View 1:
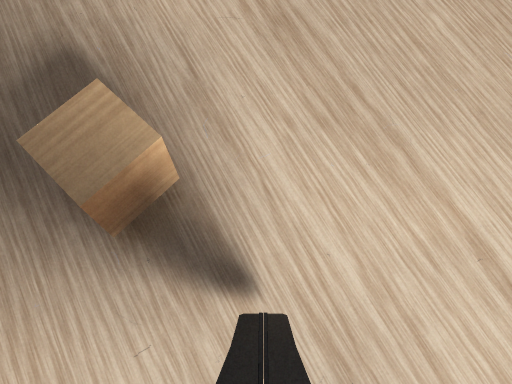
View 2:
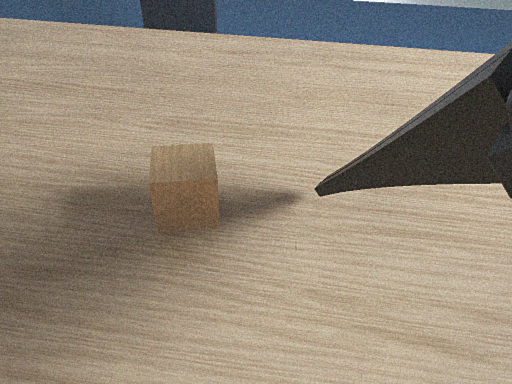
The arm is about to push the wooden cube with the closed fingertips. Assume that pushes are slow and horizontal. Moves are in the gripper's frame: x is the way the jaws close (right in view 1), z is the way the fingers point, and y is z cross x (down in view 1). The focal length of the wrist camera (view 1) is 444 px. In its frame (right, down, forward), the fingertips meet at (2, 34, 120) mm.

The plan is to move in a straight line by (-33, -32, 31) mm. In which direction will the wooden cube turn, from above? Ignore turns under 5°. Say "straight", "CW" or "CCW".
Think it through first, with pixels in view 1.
The push goes from (263, 319) to (156, 170).
In view 1, it goes mostly up.
The center of mass is at (105, 161). Projected to the push's height, it's at (112, 169).
The push's line passes right of the center of mass.
Pushing up, right of the center of mass, turns it counterclockwise.
Answer: CCW

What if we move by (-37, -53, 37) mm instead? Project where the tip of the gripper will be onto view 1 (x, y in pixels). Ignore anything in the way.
(142, 99)

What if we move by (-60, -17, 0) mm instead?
(29, 264)
